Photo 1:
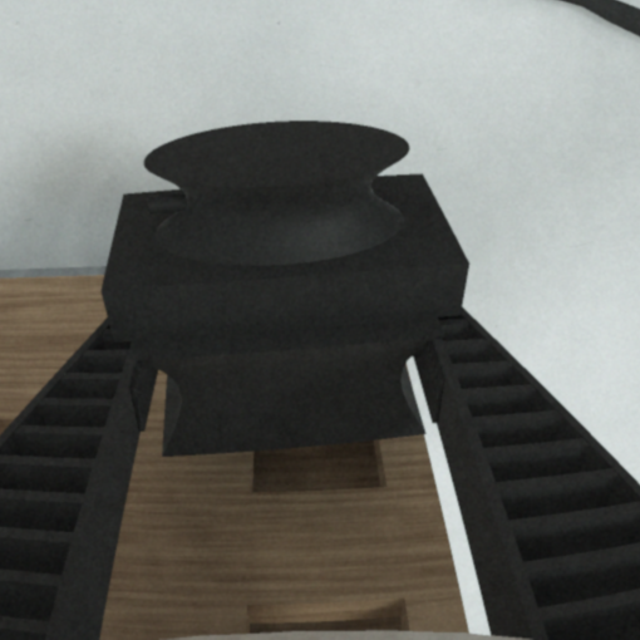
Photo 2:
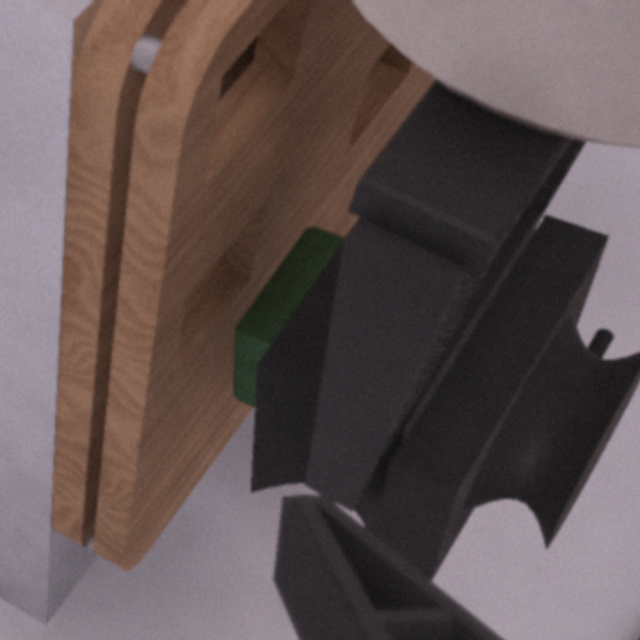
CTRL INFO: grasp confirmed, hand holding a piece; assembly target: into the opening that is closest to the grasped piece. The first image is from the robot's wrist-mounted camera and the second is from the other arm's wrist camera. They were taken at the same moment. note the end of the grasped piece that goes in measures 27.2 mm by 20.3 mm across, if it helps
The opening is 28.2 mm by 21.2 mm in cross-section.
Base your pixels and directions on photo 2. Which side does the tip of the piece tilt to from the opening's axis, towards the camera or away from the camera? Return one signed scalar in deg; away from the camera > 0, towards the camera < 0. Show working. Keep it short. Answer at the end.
If it were straight, the piece would be seen about 78° from end-on
It's seen about 74° from end-on
Its back end leans 78 - 74 = 4° towards the camera, so its tip points away from the camera
Final answer: 4
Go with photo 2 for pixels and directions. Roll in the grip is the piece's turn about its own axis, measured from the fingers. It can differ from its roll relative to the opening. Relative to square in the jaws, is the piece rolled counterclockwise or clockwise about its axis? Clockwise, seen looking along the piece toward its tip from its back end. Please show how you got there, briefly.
Across its tip, its midline runs from [233, 361] to [302, 263]
Square in the fingers, that would run from [233, 358] to [302, 266]
So it's rolled about 4° counterclockwise
Final answer: Counterclockwise
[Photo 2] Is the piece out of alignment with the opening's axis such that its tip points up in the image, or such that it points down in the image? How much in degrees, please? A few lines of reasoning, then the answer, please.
Tip at [268, 311]
50 mm back along its center line: [538, 420]
If it were straight, that would be at [530, 438]
The difference has a component of 20.0 px up in the image
At about 6.11 px/mm, that's 20.0 / 6.11 = 3.3 mm
Its back end leans asin(3.3 / 50) = 4° that way, so its tip points down in the image
Final answer: 4 degrees down
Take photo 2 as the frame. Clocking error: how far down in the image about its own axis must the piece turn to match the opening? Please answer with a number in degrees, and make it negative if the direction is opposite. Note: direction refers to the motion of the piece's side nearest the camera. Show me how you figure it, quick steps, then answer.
Across its tip, its midline runs from [233, 361] to [302, 263]
Matched to the opening, that would run from [233, 358] to [302, 266]
So it's rolled about 4° down in the image
Final answer: -4
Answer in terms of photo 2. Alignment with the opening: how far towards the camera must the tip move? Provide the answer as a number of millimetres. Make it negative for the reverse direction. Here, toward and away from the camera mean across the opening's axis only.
9.2
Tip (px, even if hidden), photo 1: [287, 405]
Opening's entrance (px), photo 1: [316, 452]
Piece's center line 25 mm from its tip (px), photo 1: [284, 319]
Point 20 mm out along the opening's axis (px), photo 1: [316, 384]
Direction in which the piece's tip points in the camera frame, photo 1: [0.03, 0.80, 0.60]
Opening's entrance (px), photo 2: [220, 288]
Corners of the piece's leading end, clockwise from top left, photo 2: [305, 228], [299, 297], [232, 393], [234, 328]
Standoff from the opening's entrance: 7.8 mm
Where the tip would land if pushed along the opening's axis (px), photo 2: [231, 293]
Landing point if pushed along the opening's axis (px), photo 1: [288, 430]
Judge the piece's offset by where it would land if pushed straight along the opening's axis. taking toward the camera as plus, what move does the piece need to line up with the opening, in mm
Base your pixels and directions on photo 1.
+6.9 mm
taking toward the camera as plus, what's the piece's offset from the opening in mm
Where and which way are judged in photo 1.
-6.9 mm
